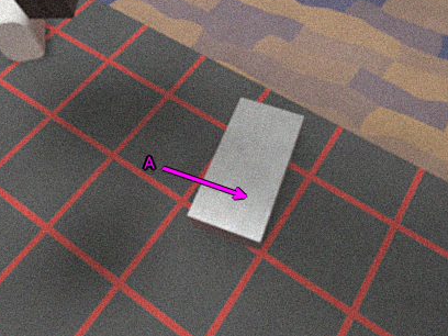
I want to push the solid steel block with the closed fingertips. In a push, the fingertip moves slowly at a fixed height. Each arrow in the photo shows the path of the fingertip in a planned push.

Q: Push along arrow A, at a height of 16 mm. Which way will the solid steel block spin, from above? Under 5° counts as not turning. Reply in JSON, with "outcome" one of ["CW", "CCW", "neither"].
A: {"outcome": "CCW"}
